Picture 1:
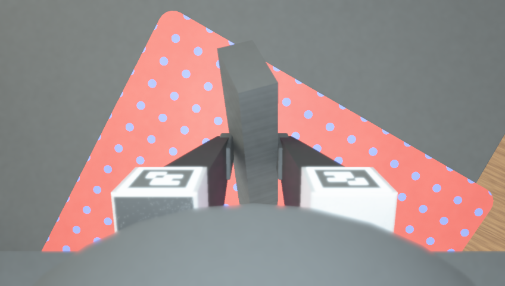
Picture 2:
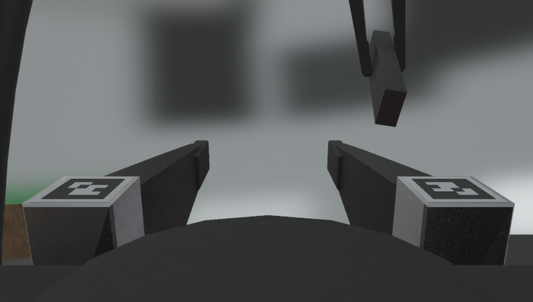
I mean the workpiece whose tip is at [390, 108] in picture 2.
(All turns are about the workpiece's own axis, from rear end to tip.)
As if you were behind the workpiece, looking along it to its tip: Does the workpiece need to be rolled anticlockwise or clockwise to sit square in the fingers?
Clockwise
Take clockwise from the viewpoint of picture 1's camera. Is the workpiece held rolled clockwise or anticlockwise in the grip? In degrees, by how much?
Anticlockwise, 19°
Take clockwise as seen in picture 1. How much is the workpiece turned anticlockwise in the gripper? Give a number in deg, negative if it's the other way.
19
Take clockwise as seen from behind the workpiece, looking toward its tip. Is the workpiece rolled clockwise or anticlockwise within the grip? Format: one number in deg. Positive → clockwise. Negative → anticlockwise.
-19
